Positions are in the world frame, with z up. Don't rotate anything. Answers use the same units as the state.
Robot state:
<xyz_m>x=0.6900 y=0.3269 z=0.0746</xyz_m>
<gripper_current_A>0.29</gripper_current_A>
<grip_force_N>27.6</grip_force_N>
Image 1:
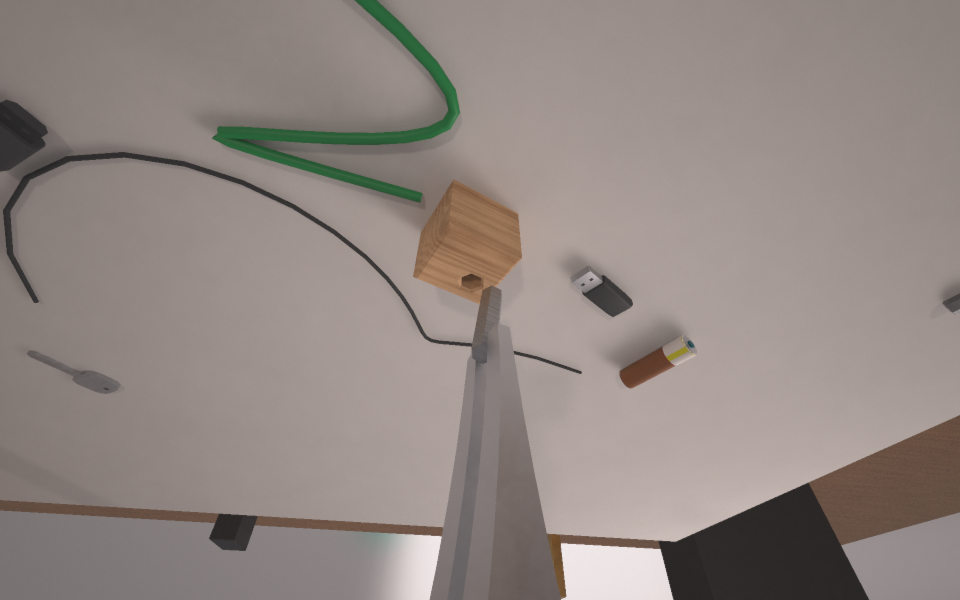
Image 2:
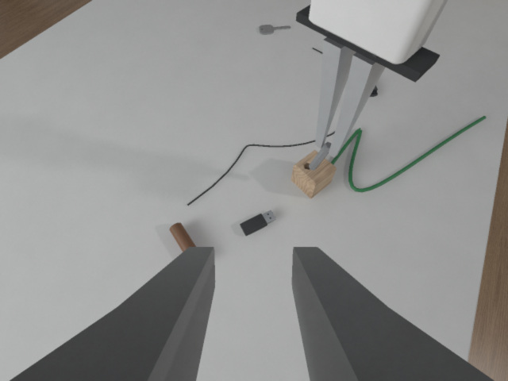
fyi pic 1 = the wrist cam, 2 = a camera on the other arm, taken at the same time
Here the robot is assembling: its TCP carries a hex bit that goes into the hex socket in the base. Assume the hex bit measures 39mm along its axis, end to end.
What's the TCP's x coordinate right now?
0.6900
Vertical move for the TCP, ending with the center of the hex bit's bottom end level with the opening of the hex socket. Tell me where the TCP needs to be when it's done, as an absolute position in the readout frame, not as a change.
x=0.6900 y=0.3269 z=0.0633
